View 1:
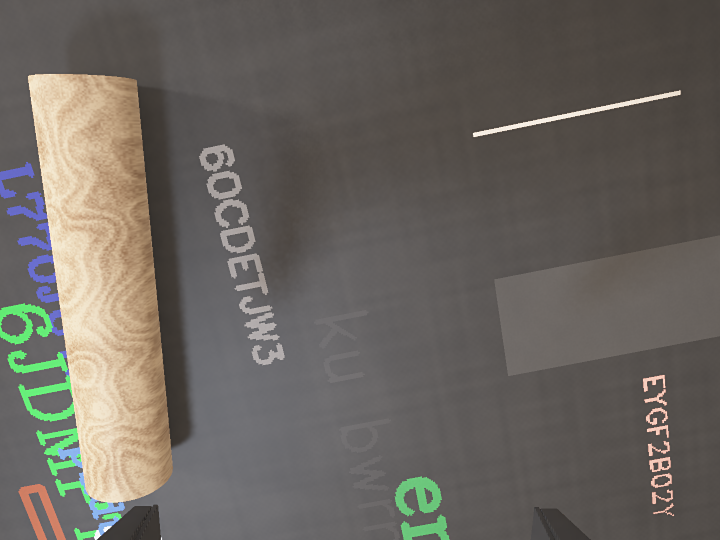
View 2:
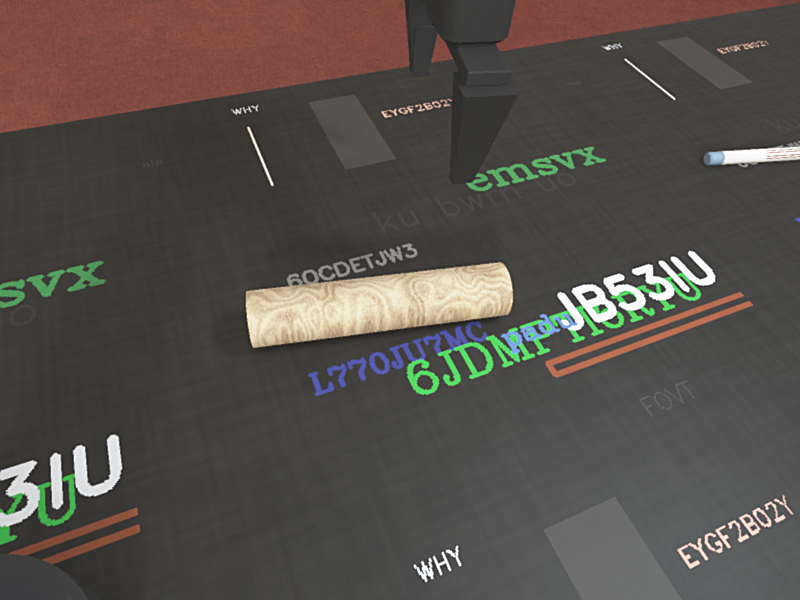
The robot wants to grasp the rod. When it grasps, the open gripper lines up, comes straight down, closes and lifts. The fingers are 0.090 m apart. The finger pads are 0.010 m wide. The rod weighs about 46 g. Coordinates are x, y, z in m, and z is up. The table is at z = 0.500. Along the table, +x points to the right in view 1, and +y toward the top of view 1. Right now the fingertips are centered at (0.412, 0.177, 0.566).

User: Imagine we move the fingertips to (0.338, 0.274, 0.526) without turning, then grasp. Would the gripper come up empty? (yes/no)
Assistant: yes

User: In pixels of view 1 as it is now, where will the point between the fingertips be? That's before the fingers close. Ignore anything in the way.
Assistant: (68, 112)
